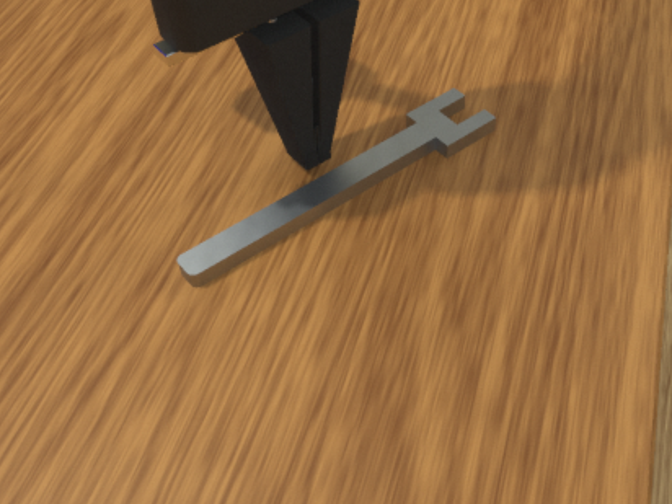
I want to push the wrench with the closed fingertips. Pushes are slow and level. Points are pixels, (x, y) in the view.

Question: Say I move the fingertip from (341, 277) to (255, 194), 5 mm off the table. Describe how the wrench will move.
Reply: It slides, and turns clockwise by about 25° (seen from above).
